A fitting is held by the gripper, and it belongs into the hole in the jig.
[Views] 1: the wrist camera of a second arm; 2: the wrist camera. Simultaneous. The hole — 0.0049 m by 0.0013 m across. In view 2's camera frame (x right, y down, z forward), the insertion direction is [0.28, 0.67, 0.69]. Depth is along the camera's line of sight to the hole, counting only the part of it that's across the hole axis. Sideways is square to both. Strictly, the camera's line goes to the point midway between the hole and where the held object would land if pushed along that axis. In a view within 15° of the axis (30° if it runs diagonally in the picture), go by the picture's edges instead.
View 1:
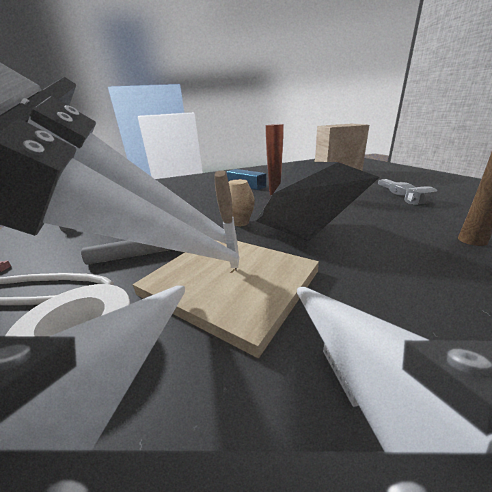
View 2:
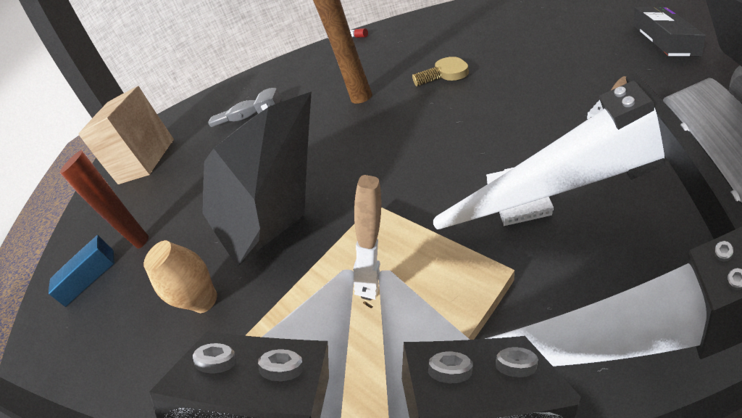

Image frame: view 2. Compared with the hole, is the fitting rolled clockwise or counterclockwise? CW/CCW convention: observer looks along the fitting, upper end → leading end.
counterclockwise
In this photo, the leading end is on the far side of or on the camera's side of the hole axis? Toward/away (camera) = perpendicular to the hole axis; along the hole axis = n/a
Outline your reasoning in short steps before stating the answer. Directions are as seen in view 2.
View 2: leading end at x=366, y=298, hole at x=368, y=304
View 1: leading end at x=236, y=268, hole at x=233, y=270
Let g be the gap along the axis, d the offset away from view 2's camera, and s the offset to the right in view 2
s ≈ 0.5 mm
In view 2 it looks 2.3 mm out along the axis: 0.55 g + 0.84 d = 2.3
In view 1 it looks 1.0 mm out along the axis: 0.83 g + 0.28 d - 0.48 s = 1.0
Solving: g = 0.7 mm, d = 2.3 mm
So: far side
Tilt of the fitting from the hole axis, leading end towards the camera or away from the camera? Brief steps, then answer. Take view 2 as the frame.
Leading end at x=366, y=298
50 mm back along its center line: x=367, y=222
If it were straight, that would be at x=318, y=218
The difference has a component of 23.1 px towards the camera
At about 2.35 px/mm, that's 23.1 / 2.35 = 9.8 mm
Its upper end leans asin(9.8 / 50) = 11° that way, so its leading end points away from the camera
So: away
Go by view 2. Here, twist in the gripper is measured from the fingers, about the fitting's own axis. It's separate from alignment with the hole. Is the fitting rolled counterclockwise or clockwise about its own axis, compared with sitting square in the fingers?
clockwise
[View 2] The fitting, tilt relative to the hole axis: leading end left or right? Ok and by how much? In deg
13° left
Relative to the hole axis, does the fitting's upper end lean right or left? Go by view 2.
right
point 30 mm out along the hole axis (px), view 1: x=228, y=227
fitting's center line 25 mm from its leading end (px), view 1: x=231, y=240
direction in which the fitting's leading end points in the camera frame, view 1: [0.08, 0.70, 0.71]
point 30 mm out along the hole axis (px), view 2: x=342, y=262
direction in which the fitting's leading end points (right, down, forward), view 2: [-0.02, 0.64, 0.77]
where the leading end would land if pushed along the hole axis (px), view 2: x=366, y=299
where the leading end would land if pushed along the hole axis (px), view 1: x=236, y=269
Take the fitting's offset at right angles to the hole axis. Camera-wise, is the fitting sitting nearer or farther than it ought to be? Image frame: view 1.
farther
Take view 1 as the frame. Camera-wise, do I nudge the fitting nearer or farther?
nearer
